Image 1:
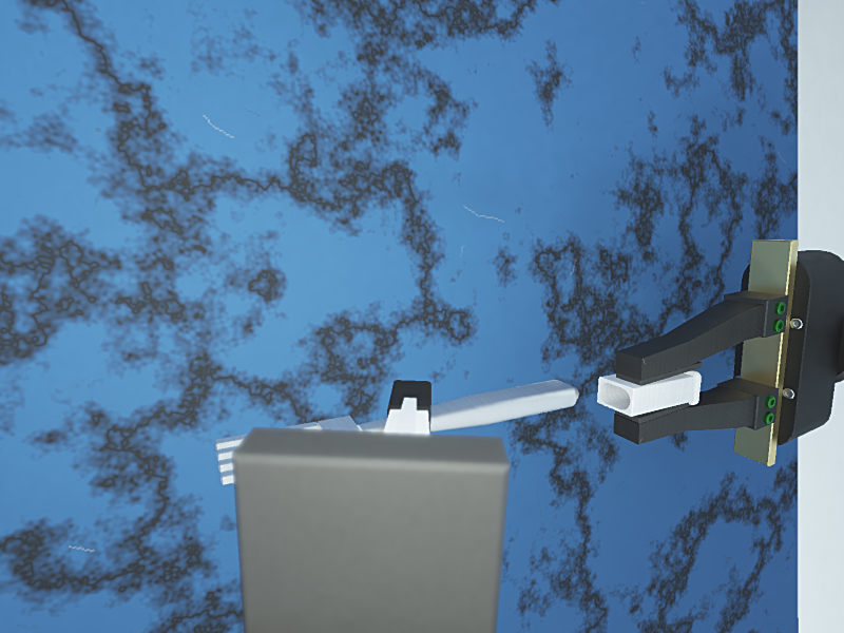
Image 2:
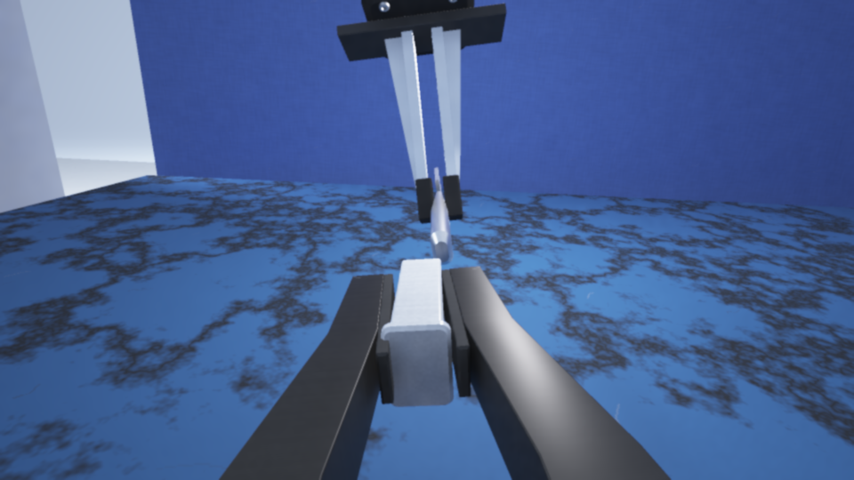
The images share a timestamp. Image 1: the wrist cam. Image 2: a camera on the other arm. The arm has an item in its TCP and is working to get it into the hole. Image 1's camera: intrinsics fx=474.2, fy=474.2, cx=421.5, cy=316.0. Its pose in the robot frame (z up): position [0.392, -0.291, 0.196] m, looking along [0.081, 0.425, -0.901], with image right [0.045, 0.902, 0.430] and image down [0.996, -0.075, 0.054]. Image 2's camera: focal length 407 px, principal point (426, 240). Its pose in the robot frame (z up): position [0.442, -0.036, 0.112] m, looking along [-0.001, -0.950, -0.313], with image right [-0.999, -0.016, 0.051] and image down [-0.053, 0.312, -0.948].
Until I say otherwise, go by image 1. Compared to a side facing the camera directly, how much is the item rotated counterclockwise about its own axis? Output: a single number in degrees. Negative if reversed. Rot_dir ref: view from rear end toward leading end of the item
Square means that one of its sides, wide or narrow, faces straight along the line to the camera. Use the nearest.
-31
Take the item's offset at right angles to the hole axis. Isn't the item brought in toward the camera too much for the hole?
Yes
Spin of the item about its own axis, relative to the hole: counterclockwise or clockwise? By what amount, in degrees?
Clockwise, 6°
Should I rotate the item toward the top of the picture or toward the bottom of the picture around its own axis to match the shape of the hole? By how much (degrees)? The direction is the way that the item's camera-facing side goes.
Up, 6°
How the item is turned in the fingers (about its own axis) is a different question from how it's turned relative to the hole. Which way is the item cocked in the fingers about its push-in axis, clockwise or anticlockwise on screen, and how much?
clockwise, 3°
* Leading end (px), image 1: (570, 391)
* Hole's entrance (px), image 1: (614, 396)
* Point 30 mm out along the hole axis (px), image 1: (556, 408)
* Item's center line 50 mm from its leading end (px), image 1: (453, 414)
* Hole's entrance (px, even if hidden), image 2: (423, 285)
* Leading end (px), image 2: (442, 252)
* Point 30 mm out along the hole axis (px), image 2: (425, 249)
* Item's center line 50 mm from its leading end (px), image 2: (440, 212)
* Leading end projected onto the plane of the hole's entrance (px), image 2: (443, 282)
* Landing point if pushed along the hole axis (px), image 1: (617, 382)
